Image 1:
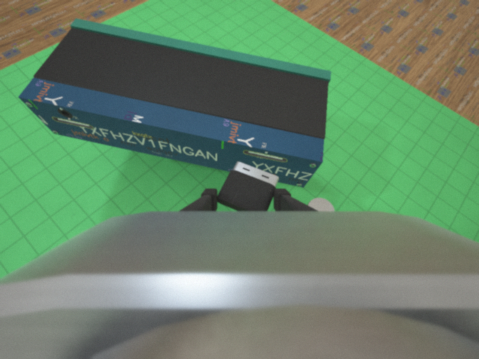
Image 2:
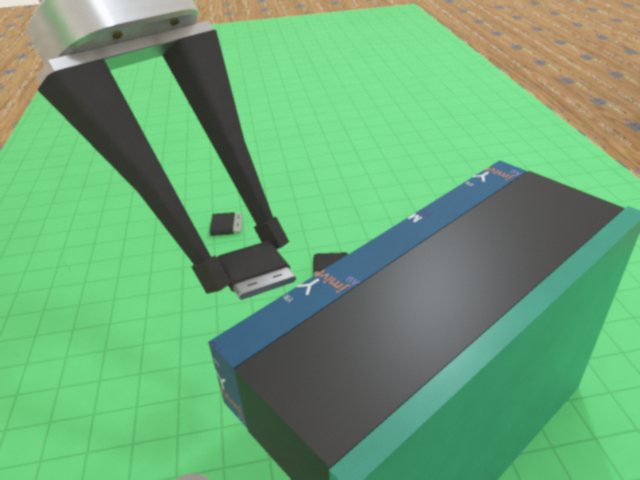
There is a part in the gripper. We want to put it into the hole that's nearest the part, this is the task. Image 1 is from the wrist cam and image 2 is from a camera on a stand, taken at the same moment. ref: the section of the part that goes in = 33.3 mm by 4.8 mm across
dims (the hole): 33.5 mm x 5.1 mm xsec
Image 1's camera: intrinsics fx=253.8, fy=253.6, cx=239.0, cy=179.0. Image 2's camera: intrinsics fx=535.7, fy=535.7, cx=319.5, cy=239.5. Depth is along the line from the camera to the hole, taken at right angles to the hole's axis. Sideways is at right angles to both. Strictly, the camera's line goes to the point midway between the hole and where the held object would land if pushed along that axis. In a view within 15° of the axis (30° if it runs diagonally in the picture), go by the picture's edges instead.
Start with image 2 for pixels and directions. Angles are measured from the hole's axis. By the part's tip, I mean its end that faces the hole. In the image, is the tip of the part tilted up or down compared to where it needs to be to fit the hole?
down
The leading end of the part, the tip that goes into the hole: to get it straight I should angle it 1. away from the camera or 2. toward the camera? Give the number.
1
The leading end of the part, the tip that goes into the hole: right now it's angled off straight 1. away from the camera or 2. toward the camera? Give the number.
2
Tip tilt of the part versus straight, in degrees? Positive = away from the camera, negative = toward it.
-6°
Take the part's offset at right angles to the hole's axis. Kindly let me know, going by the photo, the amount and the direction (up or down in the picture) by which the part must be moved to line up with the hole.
Down, 4.6 mm
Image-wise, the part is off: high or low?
High
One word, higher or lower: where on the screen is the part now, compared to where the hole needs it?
higher
